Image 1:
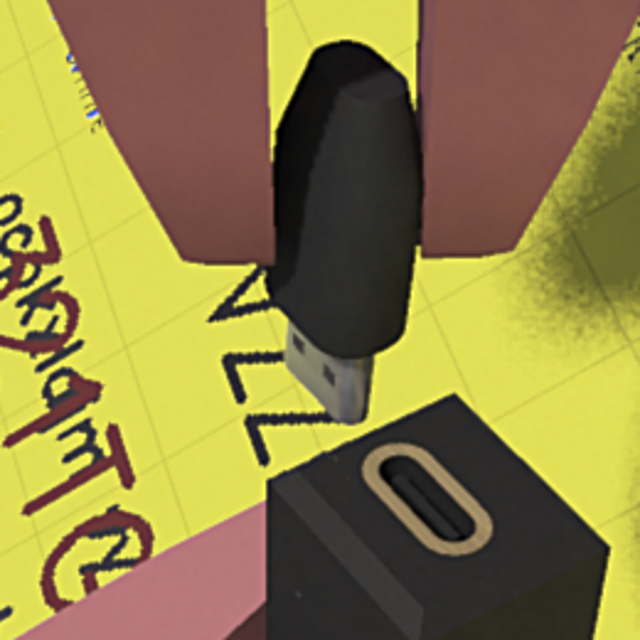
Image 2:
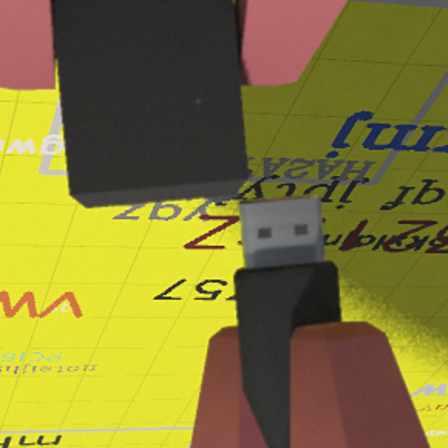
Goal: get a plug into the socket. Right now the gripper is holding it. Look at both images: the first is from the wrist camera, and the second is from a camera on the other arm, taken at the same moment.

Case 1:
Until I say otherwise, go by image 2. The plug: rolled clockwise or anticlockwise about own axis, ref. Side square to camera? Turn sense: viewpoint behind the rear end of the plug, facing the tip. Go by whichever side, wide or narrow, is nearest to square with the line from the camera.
clockwise
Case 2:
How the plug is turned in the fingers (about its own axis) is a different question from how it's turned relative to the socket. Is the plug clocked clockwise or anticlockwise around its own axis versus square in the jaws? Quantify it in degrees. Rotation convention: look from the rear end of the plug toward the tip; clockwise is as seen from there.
anticlockwise, 32°
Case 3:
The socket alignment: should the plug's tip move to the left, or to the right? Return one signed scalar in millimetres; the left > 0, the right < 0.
11.4
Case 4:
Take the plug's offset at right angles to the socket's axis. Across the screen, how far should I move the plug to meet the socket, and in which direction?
11.4 mm to the left
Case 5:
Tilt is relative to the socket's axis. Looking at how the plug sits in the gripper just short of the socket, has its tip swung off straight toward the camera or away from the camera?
Its tip has swung 4° toward the camera.
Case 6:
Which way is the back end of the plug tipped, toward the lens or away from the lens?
Away from the lens
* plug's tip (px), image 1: (325, 390)
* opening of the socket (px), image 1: (426, 498)
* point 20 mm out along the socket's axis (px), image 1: (447, 263)
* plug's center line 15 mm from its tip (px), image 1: (344, 212)
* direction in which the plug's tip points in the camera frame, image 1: [-0.09, 0.70, 0.71]
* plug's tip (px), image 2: (279, 197)
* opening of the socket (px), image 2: (165, 201)
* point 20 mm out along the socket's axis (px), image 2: (183, 397)
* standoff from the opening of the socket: 0.7 mm
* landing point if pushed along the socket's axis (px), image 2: (278, 191)
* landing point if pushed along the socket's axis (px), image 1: (325, 397)
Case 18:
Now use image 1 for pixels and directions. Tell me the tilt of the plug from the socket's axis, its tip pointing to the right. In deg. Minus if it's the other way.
-3
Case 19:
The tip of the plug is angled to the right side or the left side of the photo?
It is angled to the left side.
